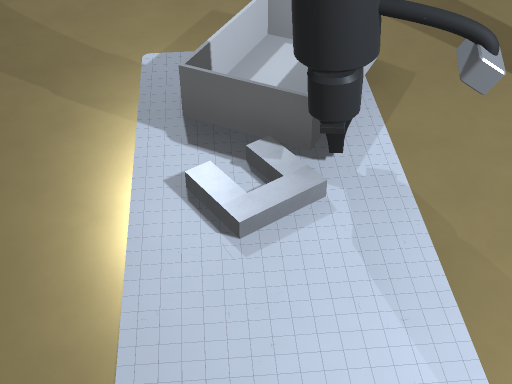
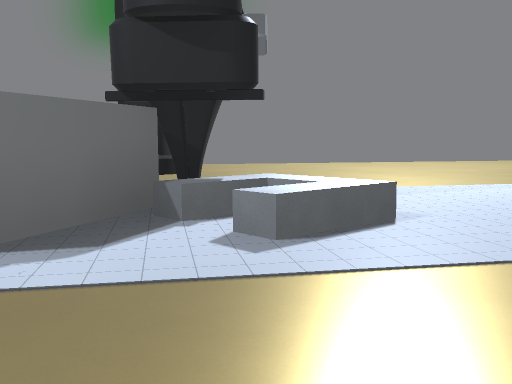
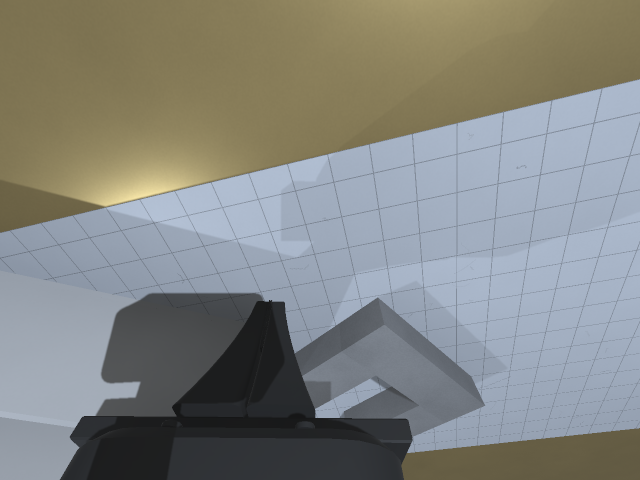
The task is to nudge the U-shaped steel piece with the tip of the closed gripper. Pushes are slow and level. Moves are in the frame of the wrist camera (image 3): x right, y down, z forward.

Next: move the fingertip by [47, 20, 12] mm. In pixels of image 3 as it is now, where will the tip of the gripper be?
[375, 346]

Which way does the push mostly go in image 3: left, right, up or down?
right

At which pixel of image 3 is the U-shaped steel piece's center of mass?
[381, 382]

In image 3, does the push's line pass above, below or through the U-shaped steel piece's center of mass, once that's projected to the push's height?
Above it

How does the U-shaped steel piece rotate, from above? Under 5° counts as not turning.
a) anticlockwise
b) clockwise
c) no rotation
b
